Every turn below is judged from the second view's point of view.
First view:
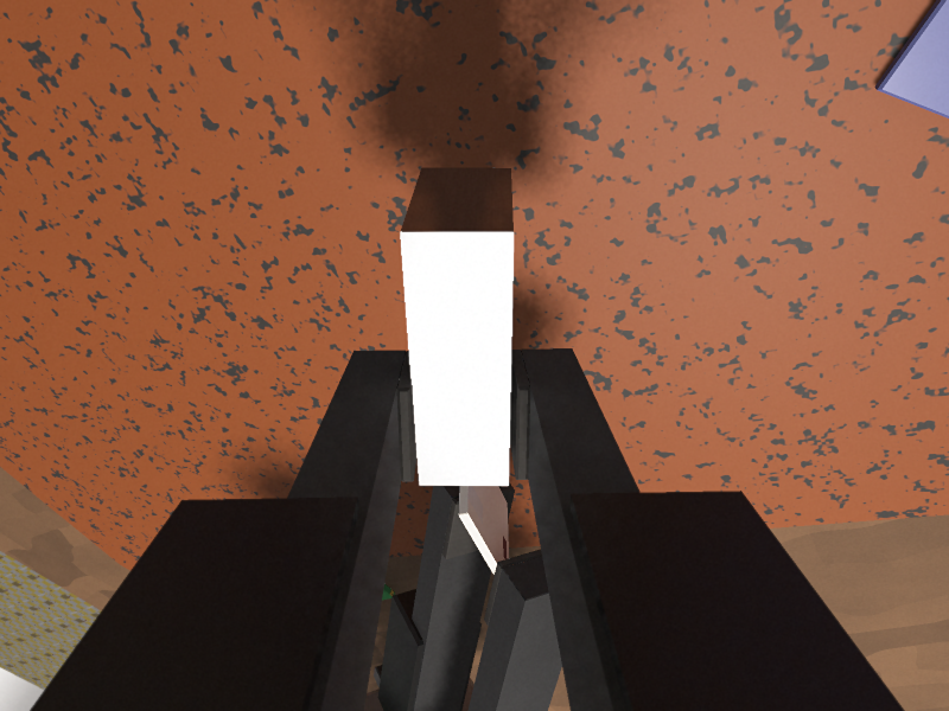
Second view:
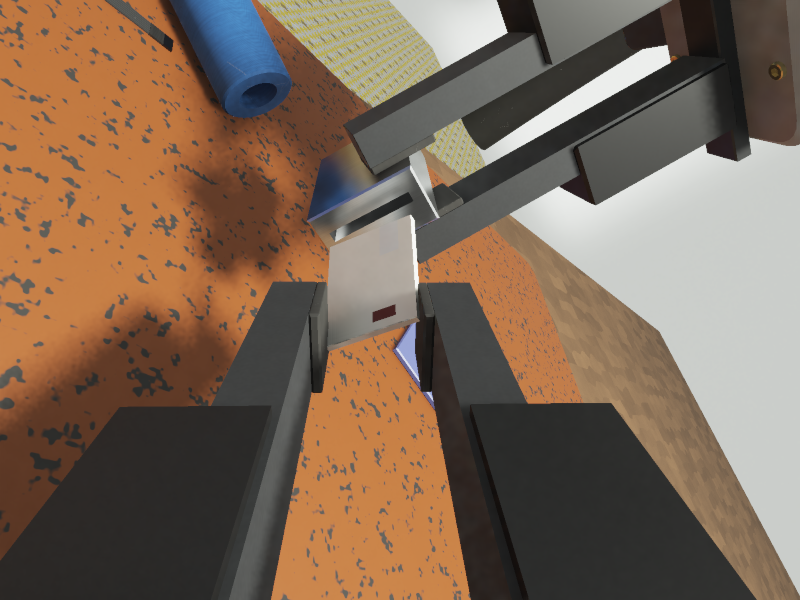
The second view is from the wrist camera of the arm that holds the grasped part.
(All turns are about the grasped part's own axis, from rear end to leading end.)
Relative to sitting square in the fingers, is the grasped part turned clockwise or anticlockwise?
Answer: anticlockwise

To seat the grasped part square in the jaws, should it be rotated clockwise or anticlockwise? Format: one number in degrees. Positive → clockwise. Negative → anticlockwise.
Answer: 30
